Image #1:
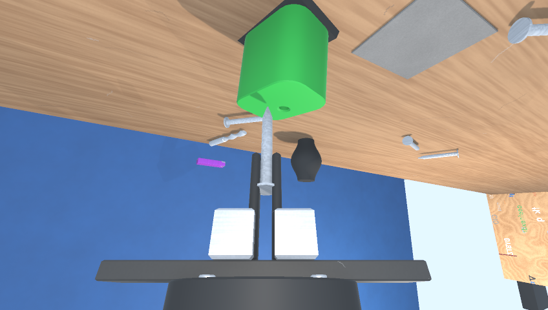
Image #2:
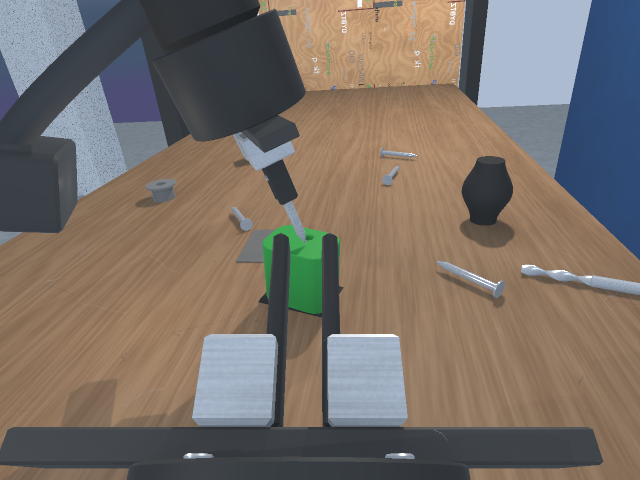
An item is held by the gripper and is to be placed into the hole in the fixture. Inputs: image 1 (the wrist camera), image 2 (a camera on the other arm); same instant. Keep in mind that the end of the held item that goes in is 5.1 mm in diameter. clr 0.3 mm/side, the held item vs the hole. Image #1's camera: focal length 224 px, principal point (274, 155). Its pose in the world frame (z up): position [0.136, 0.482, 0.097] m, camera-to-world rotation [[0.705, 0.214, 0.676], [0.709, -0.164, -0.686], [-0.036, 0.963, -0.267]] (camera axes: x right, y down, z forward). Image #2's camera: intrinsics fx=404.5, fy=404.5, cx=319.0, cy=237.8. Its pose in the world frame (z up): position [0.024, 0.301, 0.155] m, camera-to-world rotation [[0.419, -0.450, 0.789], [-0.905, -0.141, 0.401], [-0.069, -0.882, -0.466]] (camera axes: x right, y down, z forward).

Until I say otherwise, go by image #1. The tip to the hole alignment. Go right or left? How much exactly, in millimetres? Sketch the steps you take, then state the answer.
Tip at (267, 106), hole at (283, 109)
Gap along the axis ≈ 1.6 mm
Pushed straight in, it lands at (268, 104)
Its miss has a component of 16.2 px left
Scale that way ≈ 1.88 px/mm
Offset = 16.2 / 1.88 = 8.6 mm
Answer: right, 8.6 mm

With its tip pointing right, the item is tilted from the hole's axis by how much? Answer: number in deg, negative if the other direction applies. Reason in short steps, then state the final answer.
Tip at (267, 106)
30 mm back along its center line: (266, 155)
If it were straight, that would be at (261, 163)
The difference has a component of 4.6 px right
At about 2.12 px/mm, that's 4.6 / 2.12 = 2.2 mm
Its back end leans asin(2.2 / 30) = 4° that way, so its tip points left
Answer: -4

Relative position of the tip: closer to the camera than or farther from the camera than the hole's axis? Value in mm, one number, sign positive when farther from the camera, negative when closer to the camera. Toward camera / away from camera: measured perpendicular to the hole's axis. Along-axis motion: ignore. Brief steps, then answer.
Image #1: tip at (267, 106), hole at (283, 109)
Image #2: tip at (305, 242), hole at (308, 237)
Let g be the gap along the axis, d the offset away from image #1's camera, and s the offset to the right in image #1
s ≈ -8.6 mm
In image #1 it looks -0.5 mm out along the axis: 0.91 g + 0.41 d + 0.02 s = -0.5
In image #2 it looks -1.8 mm across the axis (right is positive): 0.96 d - 0.28 s = -1.8
Solving: g = 1.6 mm, d = -4.4 mm
Answer: -4.4

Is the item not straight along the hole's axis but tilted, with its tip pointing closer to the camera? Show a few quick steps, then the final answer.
If it were straight, the item would be seen about 66° from end-on
It's seen about 46° from end-on
Its back end leans 66 - 46 = 20° closer to the camera, so its tip points farther from the camera
Answer: no
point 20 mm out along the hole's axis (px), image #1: (280, 144)
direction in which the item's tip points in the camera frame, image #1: [0.00, -0.85, 0.52]
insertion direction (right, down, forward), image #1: [0.09, -0.97, 0.22]
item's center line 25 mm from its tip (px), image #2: (289, 207)
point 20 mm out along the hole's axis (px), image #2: (307, 207)
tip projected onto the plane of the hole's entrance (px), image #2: (305, 245)

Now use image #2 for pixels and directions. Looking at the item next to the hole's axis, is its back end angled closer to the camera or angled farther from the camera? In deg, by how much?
closer, 1°
